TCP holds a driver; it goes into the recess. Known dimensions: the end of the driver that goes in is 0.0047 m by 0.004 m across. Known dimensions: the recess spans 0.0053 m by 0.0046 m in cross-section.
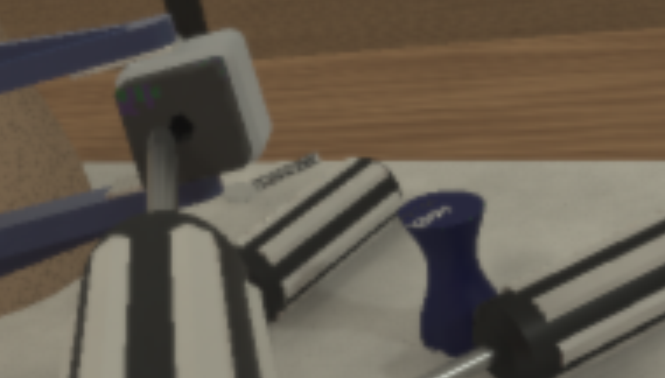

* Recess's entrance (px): (179, 128)
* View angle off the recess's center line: 19°
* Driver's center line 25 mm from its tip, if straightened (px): (129, 185)
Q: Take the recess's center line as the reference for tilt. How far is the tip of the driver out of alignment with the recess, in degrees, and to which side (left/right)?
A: 11 degrees, left
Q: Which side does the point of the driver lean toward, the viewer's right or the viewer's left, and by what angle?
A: The viewer's left, 11°
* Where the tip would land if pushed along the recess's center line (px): (163, 135)
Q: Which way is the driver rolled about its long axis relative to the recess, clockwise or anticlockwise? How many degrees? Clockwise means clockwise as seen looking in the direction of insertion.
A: Hard to tell from this view: probably between 19° clockwise and 12° anticlockwise. I'd look again from closer, or from another side.
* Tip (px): (161, 139)
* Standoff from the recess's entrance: 2.3 mm
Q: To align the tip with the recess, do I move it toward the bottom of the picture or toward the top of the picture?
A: Up
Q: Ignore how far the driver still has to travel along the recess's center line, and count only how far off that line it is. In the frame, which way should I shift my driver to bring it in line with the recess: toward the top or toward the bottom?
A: top
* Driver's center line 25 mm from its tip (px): (162, 188)
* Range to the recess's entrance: 24.0 cm
